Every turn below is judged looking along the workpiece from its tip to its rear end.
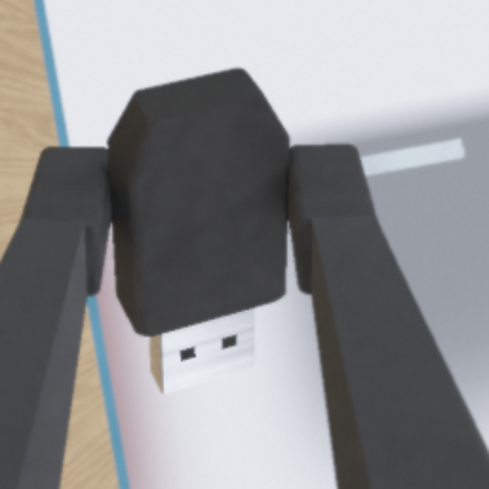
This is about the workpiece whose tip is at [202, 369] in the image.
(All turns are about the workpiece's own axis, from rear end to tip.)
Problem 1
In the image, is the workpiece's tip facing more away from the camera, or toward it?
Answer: Away
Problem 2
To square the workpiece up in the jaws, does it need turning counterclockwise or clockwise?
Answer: Counterclockwise
